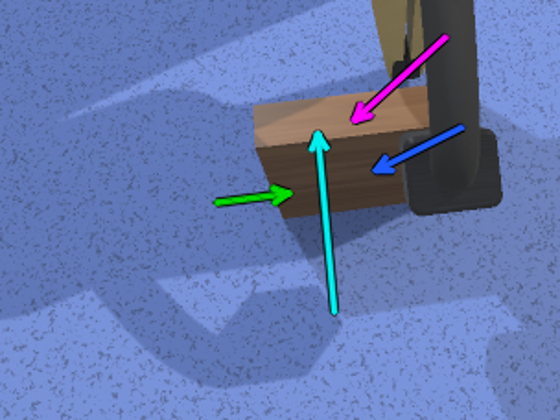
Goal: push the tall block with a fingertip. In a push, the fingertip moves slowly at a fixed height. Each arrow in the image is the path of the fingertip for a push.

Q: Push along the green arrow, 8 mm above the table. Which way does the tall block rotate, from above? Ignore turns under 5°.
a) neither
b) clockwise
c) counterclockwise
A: a
